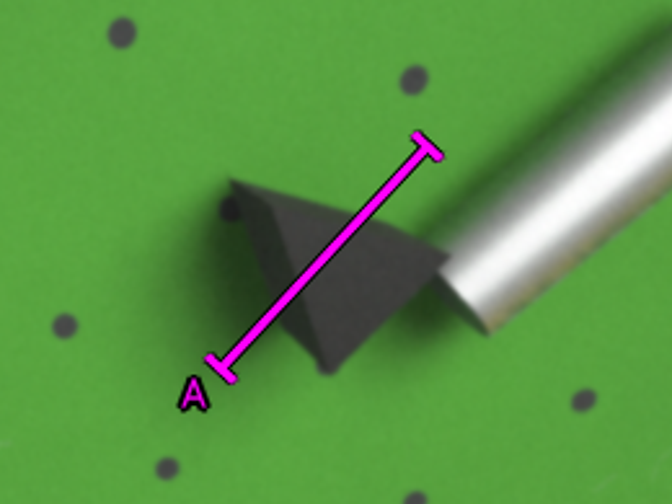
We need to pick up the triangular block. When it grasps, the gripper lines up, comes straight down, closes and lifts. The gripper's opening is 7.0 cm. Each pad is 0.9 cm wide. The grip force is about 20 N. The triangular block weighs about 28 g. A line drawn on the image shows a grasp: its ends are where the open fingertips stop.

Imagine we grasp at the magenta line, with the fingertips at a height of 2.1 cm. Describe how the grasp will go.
It's held firmly, and lifts cleanly.
